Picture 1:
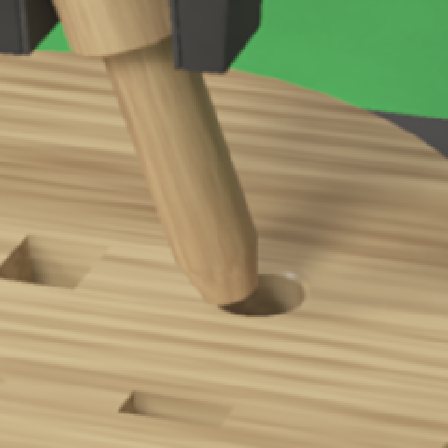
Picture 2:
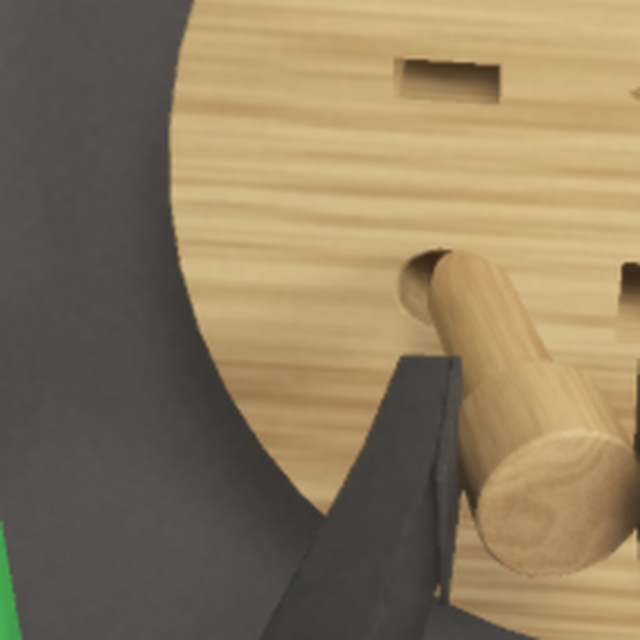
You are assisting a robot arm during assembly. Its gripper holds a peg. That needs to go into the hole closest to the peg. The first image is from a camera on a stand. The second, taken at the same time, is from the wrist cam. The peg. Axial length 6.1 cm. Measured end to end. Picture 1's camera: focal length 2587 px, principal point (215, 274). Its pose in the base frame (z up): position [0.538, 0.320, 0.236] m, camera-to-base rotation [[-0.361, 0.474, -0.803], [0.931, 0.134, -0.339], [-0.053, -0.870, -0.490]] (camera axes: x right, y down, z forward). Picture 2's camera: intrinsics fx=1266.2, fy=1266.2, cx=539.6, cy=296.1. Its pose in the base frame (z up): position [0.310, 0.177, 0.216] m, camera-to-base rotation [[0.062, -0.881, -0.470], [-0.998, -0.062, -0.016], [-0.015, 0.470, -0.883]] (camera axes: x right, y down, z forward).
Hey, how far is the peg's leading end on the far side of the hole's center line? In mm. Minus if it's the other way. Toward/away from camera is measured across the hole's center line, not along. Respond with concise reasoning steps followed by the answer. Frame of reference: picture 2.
Picture 2: tip at (459, 274), hole at (441, 291)
Picture 1: tip at (231, 291), hole at (260, 292)
Let g be the gap along the axis, d the offset away from picture 2's camera, and s the offset to the right in picture 2
s ≈ 2.4 mm
In picture 2 it looks -3.3 mm out along the axis: 0.47 g + 0.88 d - 0.01 s = -3.3
In picture 1 it looks 0.4 mm out along the axis: 0.87 g + 0.44 d + 0.24 s = 0.4
Solving: g = 2.3 mm, d = -5.0 mm
Answer: -5.0

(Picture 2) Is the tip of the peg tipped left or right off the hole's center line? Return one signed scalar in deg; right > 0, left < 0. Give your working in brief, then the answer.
Tip at (459, 274)
50 mm back along its center line: (540, 452)
If it were straight, that would be at (430, 458)
The difference has a component of 107.1 px right
At about 8.07 px/mm, that's 107.1 / 8.07 = 13.3 mm
Its back end leans asin(13.3 / 50) = 15° that way, so its tip points left
Answer: -15
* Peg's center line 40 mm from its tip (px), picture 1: (149, 57)
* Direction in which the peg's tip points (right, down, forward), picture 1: [0.31, 0.87, 0.39]
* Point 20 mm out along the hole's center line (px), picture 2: (429, 355)
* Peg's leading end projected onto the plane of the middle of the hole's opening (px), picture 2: (460, 268)
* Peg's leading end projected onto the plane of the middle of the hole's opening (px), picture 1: (232, 303)

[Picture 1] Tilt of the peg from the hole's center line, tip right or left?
Right
